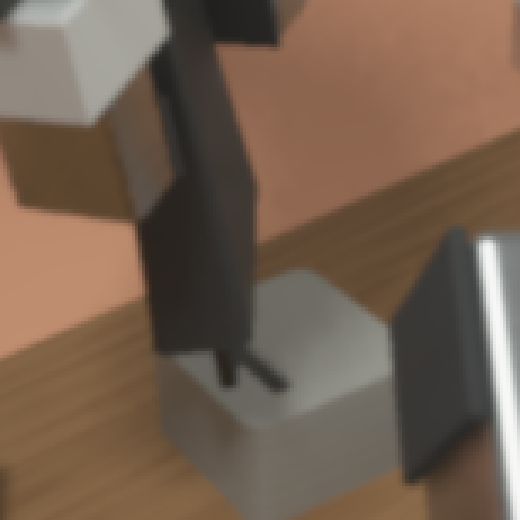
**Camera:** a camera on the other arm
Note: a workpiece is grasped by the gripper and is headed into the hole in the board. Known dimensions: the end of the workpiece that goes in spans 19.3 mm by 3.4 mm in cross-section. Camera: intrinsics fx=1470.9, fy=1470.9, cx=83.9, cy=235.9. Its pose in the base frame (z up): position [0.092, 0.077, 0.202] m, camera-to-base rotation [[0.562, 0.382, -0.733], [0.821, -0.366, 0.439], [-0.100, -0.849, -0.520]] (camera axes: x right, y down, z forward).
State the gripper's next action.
Swing the workpiece's top 7° right and 5° farther from the camera, pivoting on its tip. Roll it 35° counterclockwise, as seen from its top. Shift the workpiece 4.7 mm right and 5.6 mm farther from the camera. Then guide it straight in.
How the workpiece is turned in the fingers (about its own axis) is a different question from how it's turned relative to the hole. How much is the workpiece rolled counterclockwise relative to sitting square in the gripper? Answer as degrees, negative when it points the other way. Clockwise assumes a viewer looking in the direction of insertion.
+23
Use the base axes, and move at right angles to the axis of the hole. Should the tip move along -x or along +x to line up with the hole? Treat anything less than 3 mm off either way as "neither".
neither
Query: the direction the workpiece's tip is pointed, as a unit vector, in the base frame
[0.01, 0.15, -0.99]
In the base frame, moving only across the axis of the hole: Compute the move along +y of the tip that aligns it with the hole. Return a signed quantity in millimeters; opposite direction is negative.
+7.2
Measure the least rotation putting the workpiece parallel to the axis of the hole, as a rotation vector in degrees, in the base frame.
[-9, 1, 0]
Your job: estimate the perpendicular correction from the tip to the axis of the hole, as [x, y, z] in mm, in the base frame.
[-1.6, 7.2, 0.0]
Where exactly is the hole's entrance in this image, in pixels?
[255, 363]
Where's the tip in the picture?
[231, 356]
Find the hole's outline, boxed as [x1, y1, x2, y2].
[222, 338, 290, 390]
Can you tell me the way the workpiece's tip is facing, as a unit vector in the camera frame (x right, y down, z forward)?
[0.23, 0.79, 0.57]
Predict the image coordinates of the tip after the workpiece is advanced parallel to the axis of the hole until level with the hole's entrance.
[232, 381]
